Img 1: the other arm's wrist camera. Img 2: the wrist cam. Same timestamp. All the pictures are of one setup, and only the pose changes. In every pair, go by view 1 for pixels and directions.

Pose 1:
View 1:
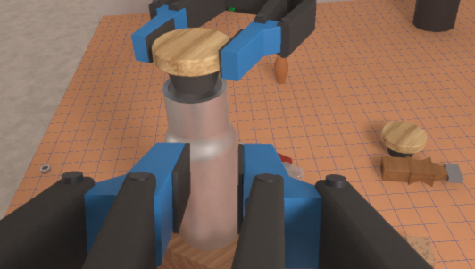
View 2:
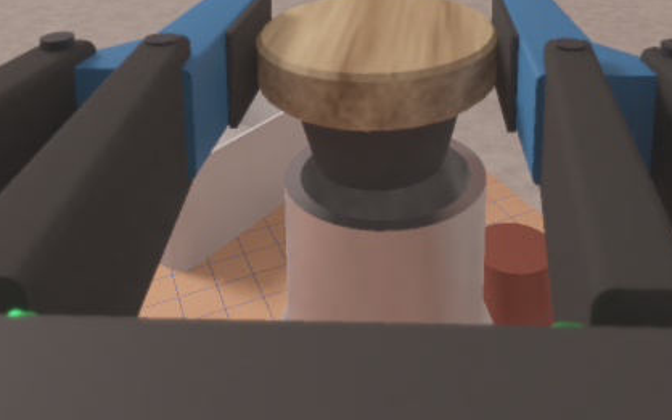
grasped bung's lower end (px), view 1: (194, 83)
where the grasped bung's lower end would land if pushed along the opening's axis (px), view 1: (195, 87)

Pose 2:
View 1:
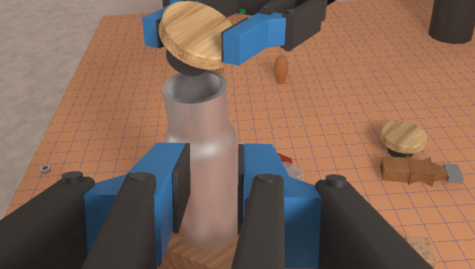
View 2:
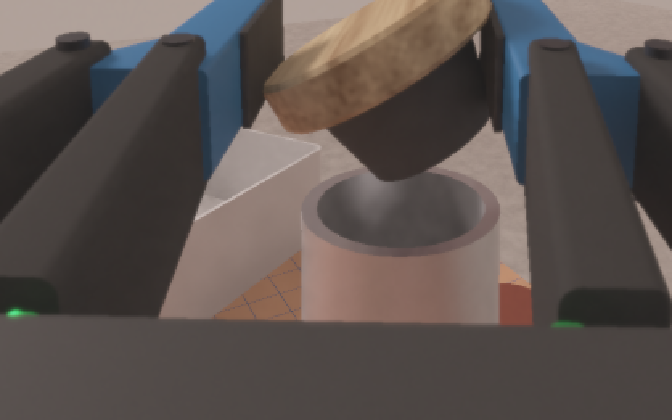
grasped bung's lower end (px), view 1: (186, 59)
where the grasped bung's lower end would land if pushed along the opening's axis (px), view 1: (189, 80)

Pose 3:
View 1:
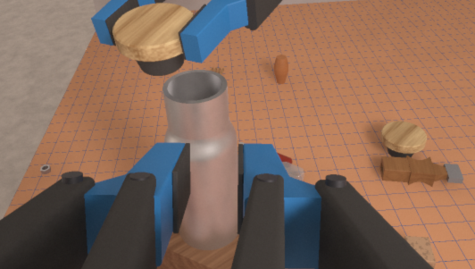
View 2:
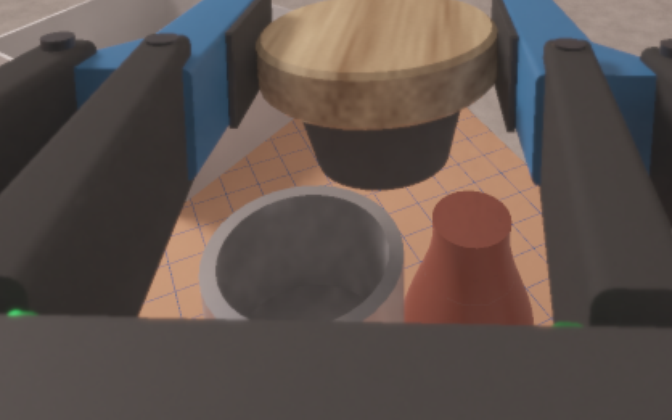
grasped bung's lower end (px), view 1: (162, 62)
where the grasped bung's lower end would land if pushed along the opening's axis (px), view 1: (165, 87)

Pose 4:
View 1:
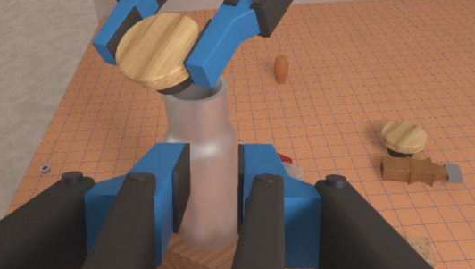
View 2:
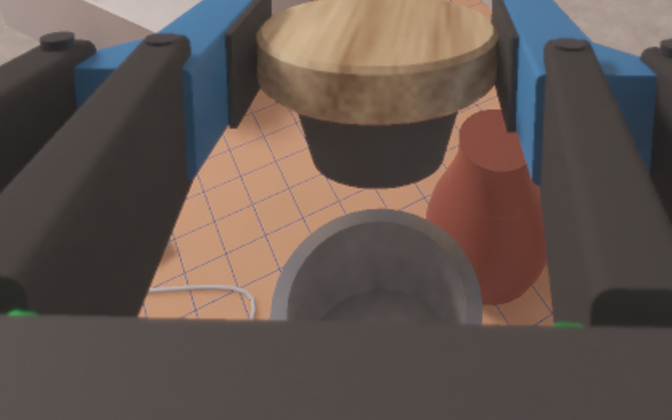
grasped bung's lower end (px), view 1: (174, 75)
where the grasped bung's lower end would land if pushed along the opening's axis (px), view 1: (177, 102)
